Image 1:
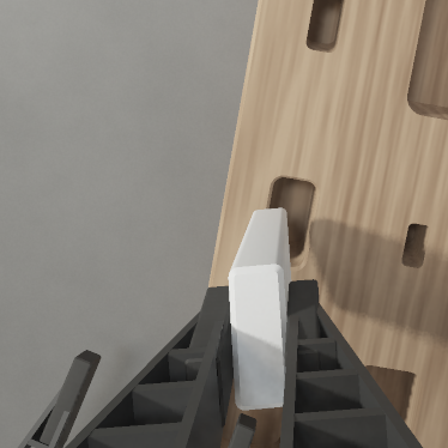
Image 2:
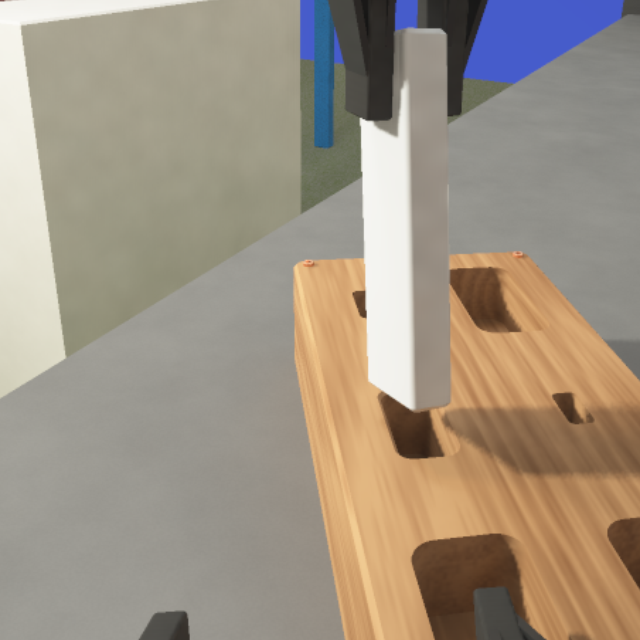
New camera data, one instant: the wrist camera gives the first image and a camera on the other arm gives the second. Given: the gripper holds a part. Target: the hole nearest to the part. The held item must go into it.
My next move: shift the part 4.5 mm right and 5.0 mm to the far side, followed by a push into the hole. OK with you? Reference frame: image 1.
No. That move goes the wrong way. Tilt the part's back end 14° to the far side, pivoting on its tip. Turn it 14° clockwise, as seen from its back end. Shift the part 4.5 mm right and 5.0 mm to the near side. Then guide it straight in.
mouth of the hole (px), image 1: [288, 223]
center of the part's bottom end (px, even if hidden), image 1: [272, 251]
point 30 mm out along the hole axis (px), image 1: [285, 263]
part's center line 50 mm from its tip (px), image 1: [266, 289]
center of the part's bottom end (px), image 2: [408, 395]
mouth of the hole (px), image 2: [416, 420]
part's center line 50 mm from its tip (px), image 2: [403, 197]
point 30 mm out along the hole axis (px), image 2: [423, 319]
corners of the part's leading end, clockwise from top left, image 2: [372, 384], [402, 379], [447, 406], [414, 412]
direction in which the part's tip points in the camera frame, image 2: [0.02, 0.98, 0.18]
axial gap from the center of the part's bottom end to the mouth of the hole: 11.5 mm
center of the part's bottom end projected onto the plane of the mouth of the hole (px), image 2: [406, 433]
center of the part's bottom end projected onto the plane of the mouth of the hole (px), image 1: [274, 236]
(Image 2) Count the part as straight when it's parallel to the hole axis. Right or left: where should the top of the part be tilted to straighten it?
right
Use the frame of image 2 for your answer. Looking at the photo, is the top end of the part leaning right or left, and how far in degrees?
Left, 4°
